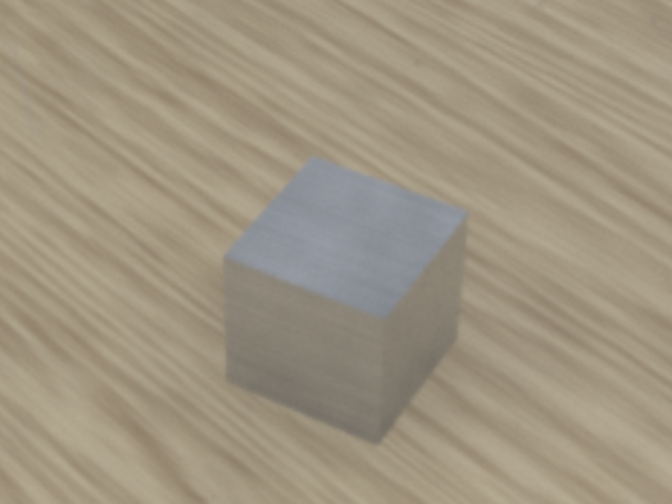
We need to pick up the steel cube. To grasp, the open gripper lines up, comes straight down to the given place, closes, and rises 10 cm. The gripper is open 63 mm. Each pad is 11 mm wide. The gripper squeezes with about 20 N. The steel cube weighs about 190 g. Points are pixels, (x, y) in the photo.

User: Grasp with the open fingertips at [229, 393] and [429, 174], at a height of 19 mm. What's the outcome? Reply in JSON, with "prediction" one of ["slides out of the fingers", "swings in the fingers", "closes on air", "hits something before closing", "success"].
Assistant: {"prediction": "success"}
